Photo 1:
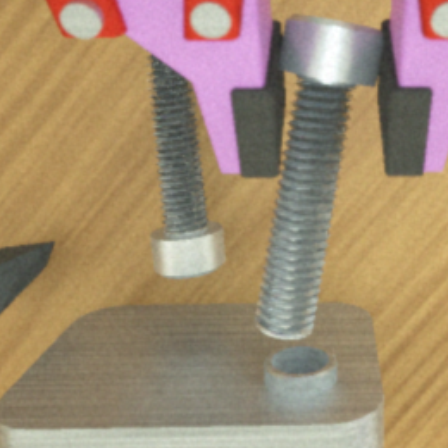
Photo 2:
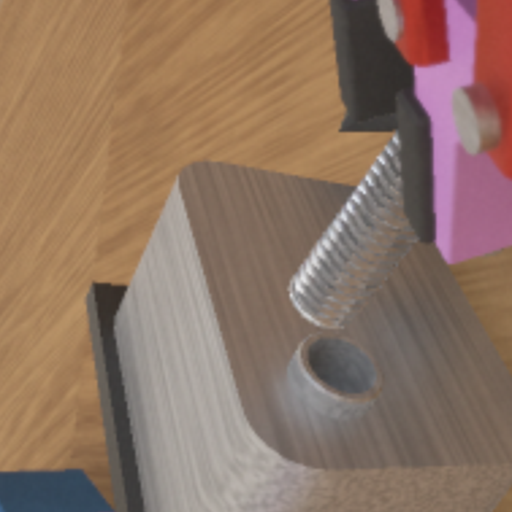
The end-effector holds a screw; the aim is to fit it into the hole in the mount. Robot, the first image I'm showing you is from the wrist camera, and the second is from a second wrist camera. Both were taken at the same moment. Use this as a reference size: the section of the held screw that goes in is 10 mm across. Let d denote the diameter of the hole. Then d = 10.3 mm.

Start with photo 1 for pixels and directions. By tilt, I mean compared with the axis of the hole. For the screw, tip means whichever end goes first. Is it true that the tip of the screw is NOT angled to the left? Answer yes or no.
no
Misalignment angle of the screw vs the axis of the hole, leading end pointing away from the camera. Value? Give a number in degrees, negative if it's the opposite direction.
1
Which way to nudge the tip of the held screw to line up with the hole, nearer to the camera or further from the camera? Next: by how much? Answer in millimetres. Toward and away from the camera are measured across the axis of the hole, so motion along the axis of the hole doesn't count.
further, 6 mm
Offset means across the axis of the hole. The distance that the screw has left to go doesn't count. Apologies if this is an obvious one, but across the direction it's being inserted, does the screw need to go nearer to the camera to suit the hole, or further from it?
further
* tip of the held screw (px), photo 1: (283, 326)
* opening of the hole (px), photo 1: (300, 359)
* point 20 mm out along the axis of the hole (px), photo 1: (298, 251)
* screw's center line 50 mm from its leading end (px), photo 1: (336, 23)
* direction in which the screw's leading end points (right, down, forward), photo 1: [-0.18, 0.97, 0.15]
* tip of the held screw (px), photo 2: (322, 299)
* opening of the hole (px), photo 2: (342, 364)
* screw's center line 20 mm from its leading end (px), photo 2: (397, 199)
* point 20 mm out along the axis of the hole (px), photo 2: (407, 255)
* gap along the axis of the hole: 9 mm
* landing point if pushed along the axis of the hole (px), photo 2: (293, 350)
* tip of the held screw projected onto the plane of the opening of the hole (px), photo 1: (284, 379)
